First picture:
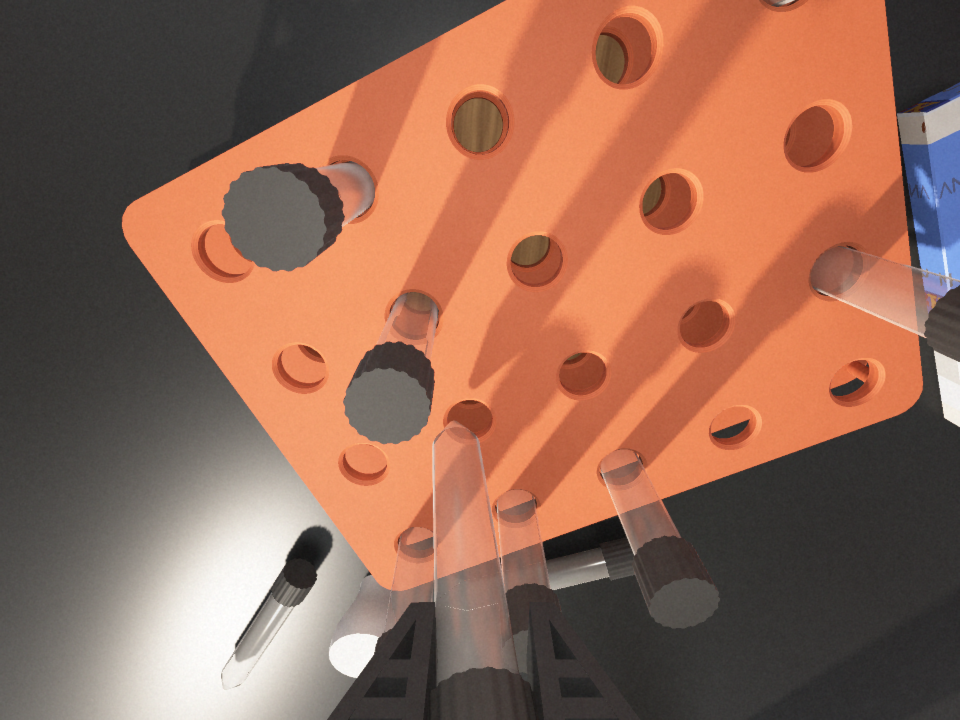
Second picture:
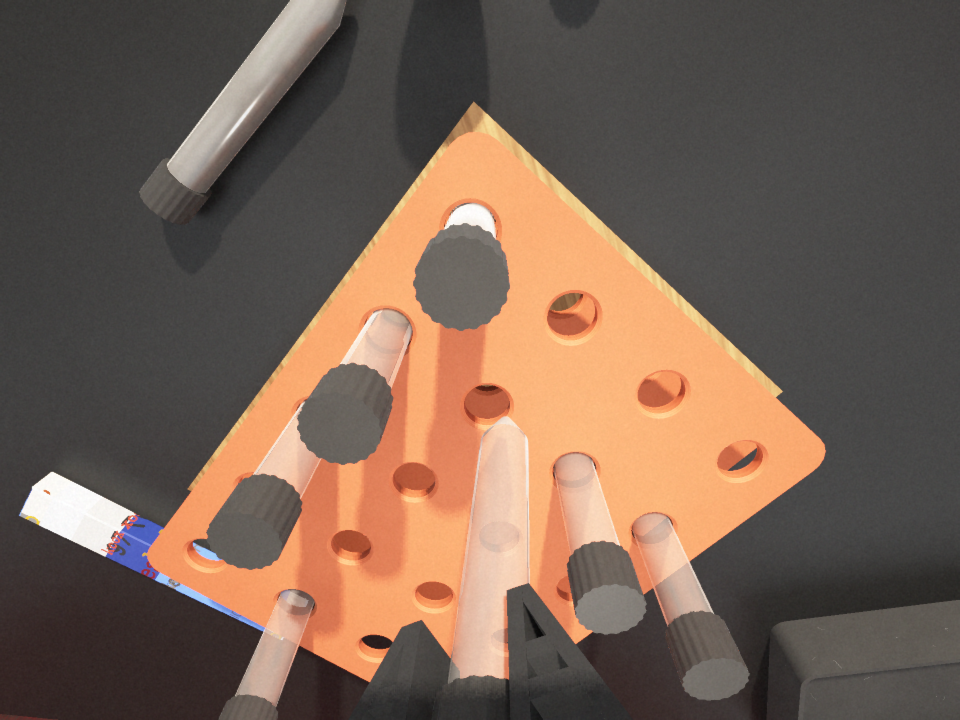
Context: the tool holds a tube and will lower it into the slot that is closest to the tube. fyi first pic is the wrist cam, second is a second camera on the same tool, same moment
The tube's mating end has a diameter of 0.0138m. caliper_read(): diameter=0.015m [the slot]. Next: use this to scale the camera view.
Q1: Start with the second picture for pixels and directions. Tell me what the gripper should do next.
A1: Swing the tube's tail end 4° to the right, pivoting on its leading end. Shift the tube 5.7 mm to the left and 1.0 mm toward the viewer. Then guide it straight in.
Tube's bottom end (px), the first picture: [454, 425]
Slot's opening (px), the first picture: [469, 421]
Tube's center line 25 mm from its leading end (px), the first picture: [458, 474]
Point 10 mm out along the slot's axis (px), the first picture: [470, 438]
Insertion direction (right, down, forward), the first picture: [-0.02, -0.41, 0.91]
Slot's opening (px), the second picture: [486, 407]
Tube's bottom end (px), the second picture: [505, 421]
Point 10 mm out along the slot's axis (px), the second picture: [486, 423]
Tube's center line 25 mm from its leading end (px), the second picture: [502, 472]
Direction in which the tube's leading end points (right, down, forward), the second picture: [0.08, -0.44, 0.89]
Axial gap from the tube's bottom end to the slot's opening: 7.4 mm
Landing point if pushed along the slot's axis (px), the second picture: [504, 409]
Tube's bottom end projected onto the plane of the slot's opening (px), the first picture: [454, 413]
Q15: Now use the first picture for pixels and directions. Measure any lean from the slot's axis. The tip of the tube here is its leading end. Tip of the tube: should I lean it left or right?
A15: Right.
